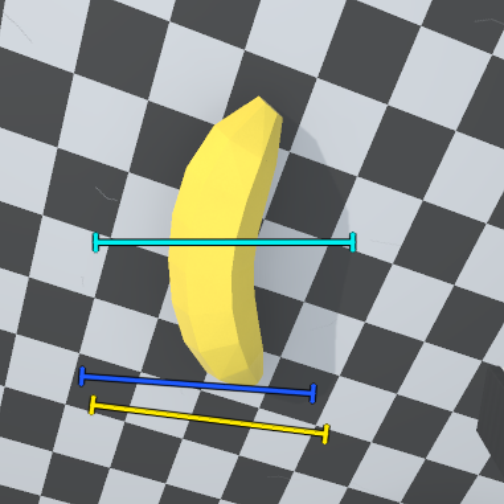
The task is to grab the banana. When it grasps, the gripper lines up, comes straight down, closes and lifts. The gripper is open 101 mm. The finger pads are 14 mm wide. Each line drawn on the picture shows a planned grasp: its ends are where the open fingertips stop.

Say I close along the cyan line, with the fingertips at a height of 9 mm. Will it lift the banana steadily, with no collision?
Yes
